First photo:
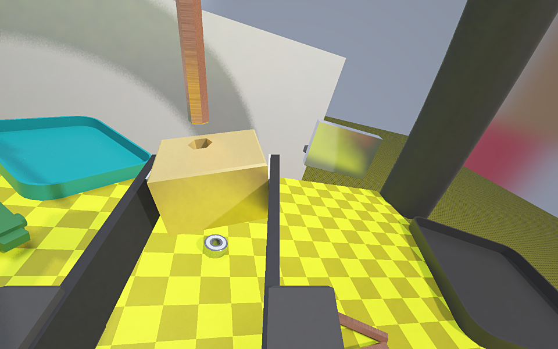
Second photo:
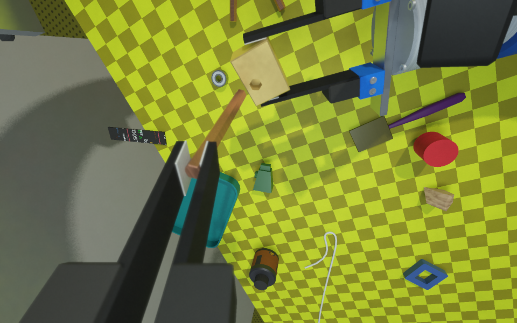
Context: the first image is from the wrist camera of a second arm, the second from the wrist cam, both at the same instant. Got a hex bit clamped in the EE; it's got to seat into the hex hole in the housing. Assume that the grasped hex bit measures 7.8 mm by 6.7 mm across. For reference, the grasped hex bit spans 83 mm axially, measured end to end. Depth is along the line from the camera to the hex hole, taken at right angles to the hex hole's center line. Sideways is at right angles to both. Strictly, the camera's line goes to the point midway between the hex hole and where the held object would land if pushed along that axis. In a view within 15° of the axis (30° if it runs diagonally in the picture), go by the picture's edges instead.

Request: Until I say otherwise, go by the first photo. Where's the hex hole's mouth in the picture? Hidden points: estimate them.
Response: (200, 143)
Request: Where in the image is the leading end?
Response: (199, 122)
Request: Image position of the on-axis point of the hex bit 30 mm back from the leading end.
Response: (191, 32)
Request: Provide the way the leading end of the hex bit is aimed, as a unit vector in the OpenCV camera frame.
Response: [-0.06, 0.89, 0.45]
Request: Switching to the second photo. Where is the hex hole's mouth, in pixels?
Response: (255, 84)
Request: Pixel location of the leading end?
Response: (241, 94)
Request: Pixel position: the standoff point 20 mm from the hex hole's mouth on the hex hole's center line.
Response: (255, 97)
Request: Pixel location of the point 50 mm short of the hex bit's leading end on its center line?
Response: (218, 130)
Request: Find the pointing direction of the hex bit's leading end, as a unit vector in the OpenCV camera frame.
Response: [0.17, -0.60, 0.78]
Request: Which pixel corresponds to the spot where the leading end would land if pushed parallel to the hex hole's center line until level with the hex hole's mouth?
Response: (241, 92)
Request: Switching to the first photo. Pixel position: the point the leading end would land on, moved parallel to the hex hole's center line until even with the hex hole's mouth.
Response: (200, 130)
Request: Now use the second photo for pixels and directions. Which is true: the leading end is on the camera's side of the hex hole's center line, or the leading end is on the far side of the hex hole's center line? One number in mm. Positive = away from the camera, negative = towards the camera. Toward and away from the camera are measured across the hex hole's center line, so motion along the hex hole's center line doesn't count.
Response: 6.3
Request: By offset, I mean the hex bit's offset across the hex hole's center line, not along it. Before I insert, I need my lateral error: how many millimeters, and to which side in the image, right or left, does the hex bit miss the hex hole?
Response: 9.4 mm, left
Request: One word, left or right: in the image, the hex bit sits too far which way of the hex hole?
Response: left
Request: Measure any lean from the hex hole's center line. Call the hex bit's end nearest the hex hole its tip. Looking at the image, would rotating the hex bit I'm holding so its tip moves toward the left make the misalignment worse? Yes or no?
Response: No
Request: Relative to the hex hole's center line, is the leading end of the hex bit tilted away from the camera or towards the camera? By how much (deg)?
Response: away, 1°
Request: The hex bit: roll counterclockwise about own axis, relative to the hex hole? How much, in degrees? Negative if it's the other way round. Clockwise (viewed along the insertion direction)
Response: -8
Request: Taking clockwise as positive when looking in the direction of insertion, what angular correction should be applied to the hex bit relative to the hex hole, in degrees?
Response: -8°
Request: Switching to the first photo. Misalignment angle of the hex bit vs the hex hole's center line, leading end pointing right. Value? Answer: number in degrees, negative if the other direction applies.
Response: -7
